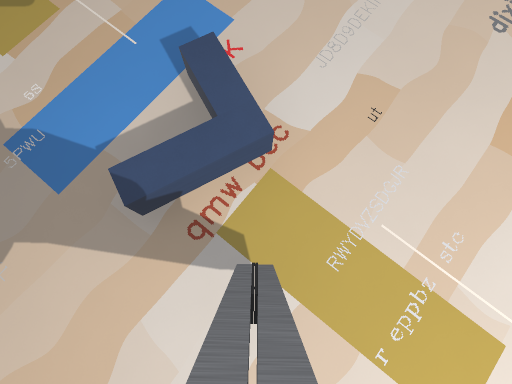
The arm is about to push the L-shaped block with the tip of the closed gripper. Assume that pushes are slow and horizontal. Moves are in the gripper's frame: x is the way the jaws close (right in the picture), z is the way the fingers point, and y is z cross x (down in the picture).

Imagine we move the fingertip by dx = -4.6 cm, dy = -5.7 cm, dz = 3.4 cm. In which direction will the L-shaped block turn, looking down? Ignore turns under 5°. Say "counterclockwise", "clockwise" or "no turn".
clockwise

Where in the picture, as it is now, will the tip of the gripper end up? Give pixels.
(167, 137)

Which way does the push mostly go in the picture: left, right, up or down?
up

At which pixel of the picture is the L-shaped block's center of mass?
(205, 130)

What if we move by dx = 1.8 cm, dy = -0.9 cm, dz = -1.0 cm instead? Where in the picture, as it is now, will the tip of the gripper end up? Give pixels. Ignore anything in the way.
(299, 269)
